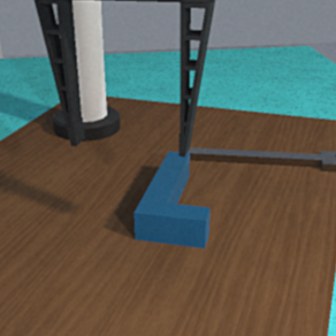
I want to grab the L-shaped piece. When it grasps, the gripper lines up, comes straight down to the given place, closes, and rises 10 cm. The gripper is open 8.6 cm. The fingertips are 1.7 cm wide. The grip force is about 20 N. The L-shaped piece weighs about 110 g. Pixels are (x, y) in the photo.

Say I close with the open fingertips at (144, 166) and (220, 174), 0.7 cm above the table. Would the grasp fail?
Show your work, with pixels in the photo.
Way in: clear.
The fingers overlap it by 2.1 cm from their tips.
Width at the pads: 2.2 cm
Once gripped, the pads press on it head-on.
Weight: about 110 g
Center of mass: (169, 199), 7.9 cm horizontally from the middle of where it's gripped
The pads can hold that.
Answer: No.
